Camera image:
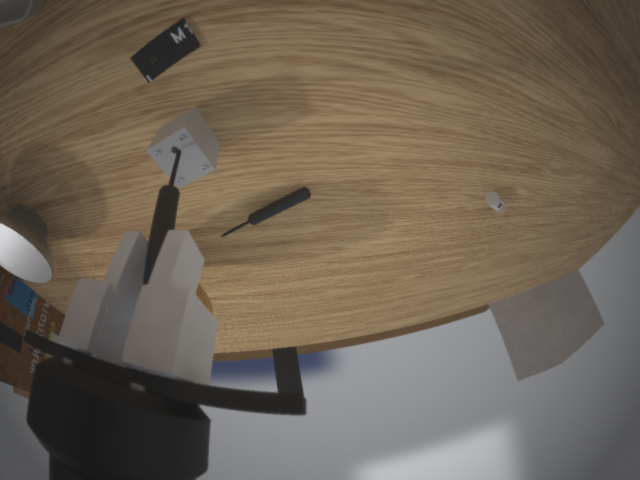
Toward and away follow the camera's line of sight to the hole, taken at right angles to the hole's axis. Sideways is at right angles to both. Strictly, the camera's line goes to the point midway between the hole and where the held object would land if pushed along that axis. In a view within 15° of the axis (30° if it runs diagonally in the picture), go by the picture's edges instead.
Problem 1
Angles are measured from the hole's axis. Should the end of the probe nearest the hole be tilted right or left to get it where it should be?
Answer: right
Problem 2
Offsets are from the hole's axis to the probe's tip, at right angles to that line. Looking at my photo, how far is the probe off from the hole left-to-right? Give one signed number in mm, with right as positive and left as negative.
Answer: +3.1 mm
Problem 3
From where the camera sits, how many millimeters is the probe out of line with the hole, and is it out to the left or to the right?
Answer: 3.1 mm, to the right
